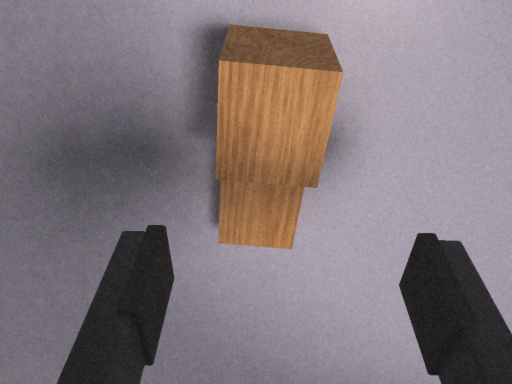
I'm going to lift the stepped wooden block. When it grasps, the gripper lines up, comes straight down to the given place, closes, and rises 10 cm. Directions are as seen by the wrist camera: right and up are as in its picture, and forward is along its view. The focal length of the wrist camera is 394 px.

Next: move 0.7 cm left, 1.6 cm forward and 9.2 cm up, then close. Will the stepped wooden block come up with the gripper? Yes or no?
No

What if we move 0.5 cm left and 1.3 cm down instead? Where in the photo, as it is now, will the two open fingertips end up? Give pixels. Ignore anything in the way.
(155, 290) and (392, 298)

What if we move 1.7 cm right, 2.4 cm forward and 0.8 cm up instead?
(226, 223) and (427, 229)

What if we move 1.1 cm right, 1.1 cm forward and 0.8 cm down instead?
(208, 269) and (426, 276)
